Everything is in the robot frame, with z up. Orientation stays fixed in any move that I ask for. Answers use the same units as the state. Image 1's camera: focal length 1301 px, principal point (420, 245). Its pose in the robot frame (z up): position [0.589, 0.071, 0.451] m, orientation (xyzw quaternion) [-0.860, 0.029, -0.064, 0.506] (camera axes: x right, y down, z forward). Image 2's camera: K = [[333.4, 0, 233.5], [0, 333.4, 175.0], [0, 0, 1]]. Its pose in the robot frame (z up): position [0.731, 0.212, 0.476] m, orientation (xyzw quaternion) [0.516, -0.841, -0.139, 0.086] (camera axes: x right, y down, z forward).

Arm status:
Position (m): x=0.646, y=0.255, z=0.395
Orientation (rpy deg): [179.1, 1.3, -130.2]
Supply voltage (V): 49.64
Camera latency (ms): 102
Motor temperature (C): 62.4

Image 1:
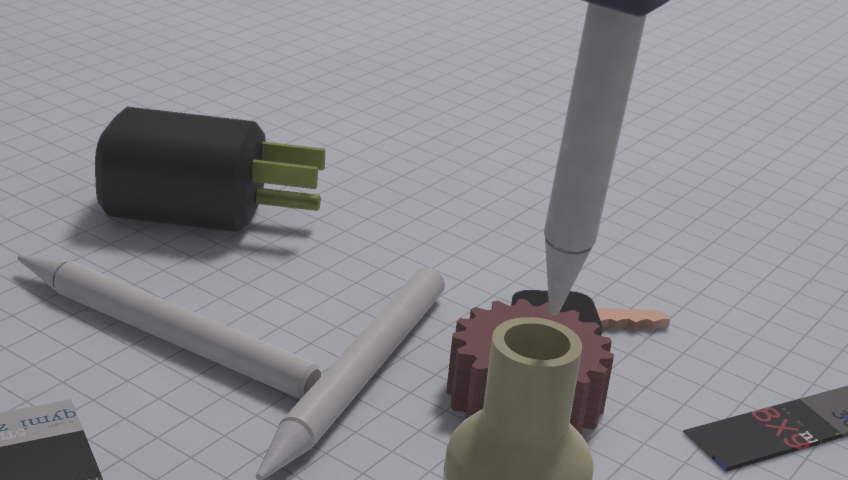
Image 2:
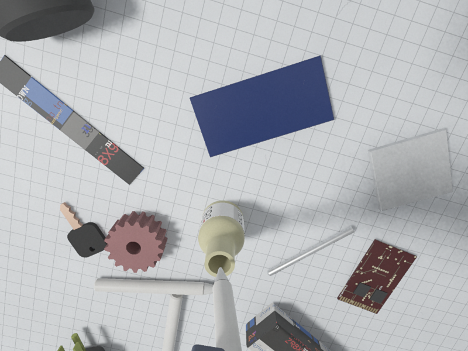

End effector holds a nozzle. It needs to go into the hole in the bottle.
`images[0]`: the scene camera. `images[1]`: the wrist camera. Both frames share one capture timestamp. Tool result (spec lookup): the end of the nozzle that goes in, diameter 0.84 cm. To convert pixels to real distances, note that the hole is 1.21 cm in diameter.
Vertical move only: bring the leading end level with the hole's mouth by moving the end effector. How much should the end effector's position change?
x=0.000, y=0.000, z=-0.007
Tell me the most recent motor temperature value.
62.4 C
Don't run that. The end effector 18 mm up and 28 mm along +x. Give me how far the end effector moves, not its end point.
x=0.028, y=0.000, z=0.018
